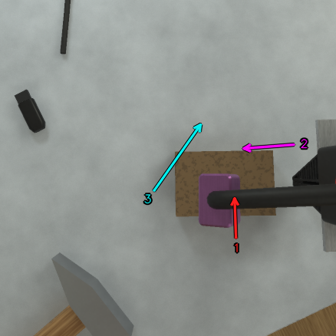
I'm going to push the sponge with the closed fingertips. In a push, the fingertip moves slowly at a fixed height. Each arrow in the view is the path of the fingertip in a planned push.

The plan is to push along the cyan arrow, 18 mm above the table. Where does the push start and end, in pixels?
From (154, 190) to (200, 124)

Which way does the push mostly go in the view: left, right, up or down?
up

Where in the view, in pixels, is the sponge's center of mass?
(223, 182)

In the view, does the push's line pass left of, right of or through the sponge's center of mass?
Left of it

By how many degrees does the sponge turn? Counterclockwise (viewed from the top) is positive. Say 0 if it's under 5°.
-28
